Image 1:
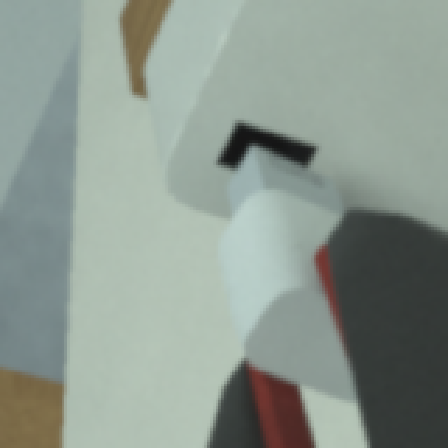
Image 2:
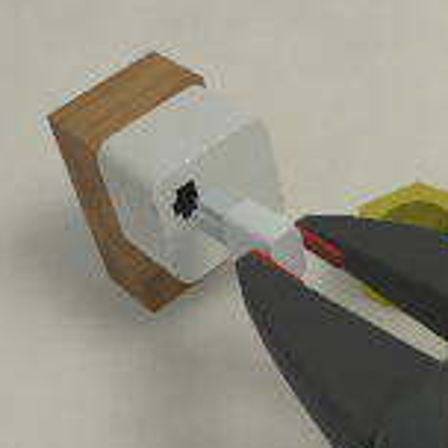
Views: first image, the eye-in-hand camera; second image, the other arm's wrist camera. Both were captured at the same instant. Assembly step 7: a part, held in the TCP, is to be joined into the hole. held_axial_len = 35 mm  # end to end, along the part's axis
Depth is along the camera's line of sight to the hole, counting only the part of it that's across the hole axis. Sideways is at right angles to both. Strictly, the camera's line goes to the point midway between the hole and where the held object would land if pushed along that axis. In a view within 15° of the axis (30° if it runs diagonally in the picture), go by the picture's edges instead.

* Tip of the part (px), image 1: (279, 182)
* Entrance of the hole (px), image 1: (267, 155)
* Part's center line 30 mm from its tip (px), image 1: (320, 321)
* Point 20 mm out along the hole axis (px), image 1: (293, 239)
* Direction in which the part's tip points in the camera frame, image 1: [0.01, -0.58, 0.82]
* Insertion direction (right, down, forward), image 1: [-0.02, -0.60, 0.80]
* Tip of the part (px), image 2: (207, 210)
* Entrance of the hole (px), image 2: (188, 200)
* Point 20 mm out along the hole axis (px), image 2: (231, 229)
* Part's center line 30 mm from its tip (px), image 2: (276, 251)
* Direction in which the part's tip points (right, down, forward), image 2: [-0.70, -0.30, 0.65]
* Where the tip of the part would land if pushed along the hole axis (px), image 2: (190, 198)
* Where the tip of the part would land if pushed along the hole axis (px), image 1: (268, 150)
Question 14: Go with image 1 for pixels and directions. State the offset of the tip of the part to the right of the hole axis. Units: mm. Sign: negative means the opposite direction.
0
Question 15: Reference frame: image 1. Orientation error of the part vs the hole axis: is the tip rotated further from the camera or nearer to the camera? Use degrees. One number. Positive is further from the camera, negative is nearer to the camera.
2
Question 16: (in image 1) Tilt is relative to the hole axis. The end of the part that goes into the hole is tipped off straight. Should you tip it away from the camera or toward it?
toward
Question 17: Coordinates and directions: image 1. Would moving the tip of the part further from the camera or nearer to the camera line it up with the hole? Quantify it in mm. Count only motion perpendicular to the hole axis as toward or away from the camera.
Further, 1 mm
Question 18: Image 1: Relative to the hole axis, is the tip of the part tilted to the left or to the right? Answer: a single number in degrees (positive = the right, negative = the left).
1
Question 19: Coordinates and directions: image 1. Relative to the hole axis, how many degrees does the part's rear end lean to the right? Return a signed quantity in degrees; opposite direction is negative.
-1
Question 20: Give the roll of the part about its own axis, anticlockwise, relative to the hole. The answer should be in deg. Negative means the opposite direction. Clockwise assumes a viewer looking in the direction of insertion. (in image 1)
-5
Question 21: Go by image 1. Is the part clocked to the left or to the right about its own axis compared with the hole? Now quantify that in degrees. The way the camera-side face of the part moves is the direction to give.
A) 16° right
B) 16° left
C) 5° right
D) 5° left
C
